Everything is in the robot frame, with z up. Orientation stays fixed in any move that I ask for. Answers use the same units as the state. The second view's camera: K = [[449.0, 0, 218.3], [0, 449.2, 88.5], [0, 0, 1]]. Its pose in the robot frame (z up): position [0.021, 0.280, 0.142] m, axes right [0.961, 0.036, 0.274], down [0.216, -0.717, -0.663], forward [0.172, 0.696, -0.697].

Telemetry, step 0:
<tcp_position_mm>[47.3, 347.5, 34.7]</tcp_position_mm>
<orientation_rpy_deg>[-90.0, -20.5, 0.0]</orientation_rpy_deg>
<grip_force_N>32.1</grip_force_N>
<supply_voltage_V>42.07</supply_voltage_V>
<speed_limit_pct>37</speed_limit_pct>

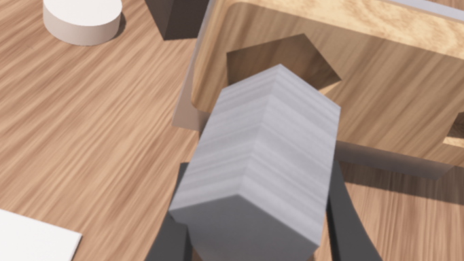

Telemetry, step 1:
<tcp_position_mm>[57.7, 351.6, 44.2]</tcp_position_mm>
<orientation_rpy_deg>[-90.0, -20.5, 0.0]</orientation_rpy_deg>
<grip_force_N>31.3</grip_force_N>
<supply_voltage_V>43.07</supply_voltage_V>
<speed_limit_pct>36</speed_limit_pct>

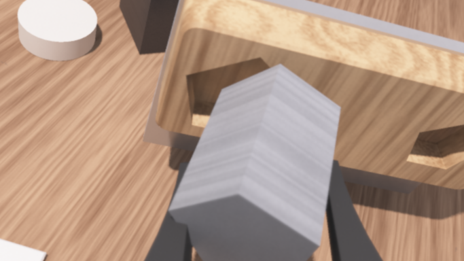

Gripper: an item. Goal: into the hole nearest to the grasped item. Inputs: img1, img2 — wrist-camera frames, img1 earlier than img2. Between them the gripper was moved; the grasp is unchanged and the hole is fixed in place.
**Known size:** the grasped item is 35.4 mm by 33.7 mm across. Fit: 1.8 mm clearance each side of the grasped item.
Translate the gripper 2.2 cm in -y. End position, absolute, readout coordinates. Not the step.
[57.7, 329.6, 44.2]
